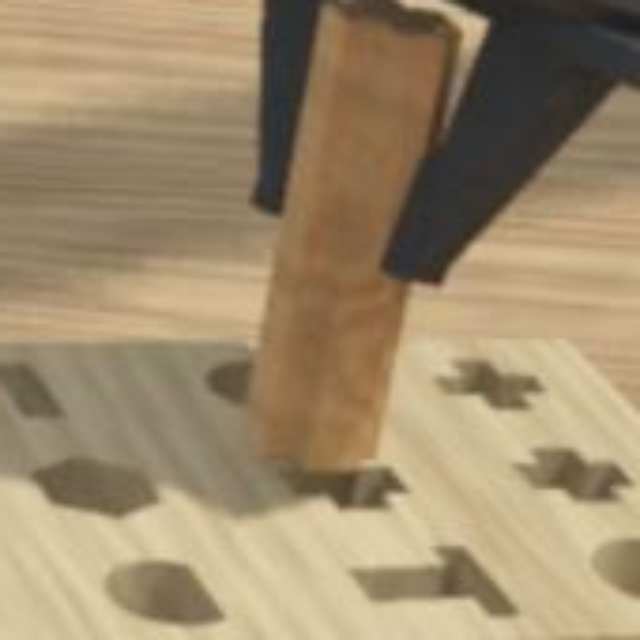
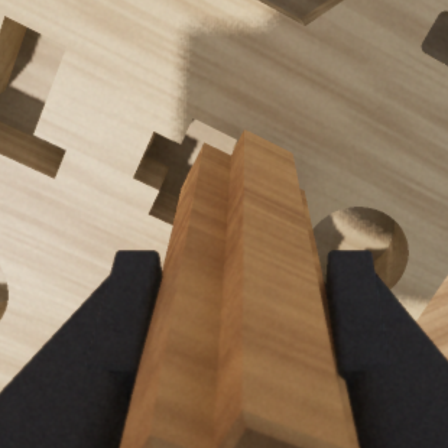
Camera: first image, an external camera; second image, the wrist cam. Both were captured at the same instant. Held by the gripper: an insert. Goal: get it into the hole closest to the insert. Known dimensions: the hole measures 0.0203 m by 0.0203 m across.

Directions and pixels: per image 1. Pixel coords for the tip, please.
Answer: (307, 449)

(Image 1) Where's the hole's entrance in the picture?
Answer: (343, 481)

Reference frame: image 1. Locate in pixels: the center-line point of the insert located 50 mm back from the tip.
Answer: (365, 159)

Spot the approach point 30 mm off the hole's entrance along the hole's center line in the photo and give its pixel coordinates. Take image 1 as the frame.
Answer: (375, 312)

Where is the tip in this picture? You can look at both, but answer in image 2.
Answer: (243, 187)

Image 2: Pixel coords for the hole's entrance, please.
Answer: (194, 179)

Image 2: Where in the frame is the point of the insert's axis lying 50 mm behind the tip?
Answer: (241, 348)

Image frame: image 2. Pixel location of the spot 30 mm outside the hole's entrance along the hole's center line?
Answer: (174, 244)

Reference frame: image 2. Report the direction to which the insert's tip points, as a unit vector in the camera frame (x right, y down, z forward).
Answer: [-0.04, -0.45, 0.89]

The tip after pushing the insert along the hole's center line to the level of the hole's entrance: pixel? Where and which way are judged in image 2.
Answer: (243, 184)

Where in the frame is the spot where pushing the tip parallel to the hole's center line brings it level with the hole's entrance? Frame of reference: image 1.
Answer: (305, 457)

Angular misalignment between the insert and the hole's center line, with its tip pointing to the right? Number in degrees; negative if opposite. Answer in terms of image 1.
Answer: -1

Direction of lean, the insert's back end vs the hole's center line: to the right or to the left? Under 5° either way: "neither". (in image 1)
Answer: neither

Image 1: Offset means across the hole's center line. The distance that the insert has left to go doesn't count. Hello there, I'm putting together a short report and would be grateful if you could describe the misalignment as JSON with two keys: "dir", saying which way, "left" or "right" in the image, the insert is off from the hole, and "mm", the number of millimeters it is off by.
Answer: {"dir": "left", "mm": 6.7}

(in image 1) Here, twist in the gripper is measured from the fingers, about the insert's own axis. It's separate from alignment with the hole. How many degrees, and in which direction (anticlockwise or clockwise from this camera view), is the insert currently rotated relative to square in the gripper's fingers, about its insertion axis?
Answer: 28°, clockwise

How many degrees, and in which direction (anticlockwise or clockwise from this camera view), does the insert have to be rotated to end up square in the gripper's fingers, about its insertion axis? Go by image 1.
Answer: 28°, anticlockwise

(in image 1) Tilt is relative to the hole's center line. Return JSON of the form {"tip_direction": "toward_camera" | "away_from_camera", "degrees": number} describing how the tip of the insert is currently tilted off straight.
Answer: {"tip_direction": "toward_camera", "degrees": 3}

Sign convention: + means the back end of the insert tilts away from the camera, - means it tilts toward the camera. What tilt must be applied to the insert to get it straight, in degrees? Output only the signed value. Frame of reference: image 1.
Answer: -3

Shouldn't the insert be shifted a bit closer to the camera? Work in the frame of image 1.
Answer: Yes
